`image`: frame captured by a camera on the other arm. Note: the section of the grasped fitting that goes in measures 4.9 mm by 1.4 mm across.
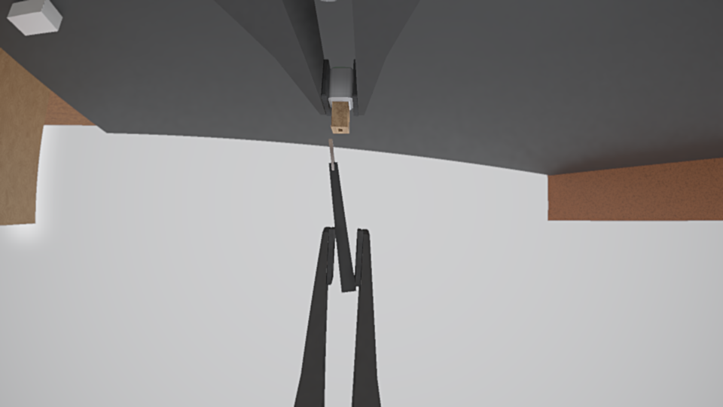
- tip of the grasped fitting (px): [330, 140]
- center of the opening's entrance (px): [340, 130]
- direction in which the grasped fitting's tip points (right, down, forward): [-0.12, -0.99, 0.03]
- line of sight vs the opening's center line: 75.4 degrees
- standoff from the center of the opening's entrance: 4 mm
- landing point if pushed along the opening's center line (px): [331, 131]
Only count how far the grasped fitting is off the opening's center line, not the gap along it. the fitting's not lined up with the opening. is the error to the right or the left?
to the left
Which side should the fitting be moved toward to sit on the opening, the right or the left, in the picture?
right
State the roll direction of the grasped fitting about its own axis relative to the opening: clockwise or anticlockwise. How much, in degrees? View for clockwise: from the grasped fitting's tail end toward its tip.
Hard to tell from this view: somewhere between 13.0 degrees clockwise and 24.0 degrees anticlockwise. A closer look or another angle would help.
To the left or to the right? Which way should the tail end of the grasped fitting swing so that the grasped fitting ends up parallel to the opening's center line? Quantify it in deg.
8.3 degrees left
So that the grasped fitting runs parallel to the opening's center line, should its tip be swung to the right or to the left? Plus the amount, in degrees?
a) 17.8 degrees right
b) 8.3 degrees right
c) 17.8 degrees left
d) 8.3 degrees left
b
